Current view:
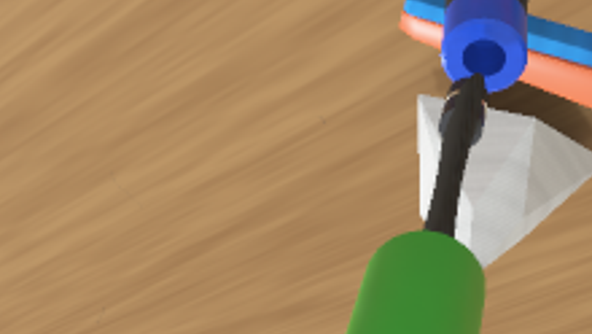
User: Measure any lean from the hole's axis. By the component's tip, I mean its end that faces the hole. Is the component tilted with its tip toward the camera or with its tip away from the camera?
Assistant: It's tilted 13° with its tip away from the camera.

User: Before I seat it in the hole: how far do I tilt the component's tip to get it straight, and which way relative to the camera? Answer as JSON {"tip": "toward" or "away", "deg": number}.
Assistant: {"tip": "toward", "deg": 13}

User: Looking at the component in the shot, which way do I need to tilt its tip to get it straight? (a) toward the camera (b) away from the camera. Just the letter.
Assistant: a

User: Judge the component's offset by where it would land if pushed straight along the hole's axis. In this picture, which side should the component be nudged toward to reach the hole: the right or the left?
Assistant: It should be nudged toward the right.

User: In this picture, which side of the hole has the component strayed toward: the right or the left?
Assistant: It has strayed toward the left.

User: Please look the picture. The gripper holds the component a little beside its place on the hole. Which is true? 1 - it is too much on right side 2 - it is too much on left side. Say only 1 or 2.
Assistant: 2

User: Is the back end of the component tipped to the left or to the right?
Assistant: left
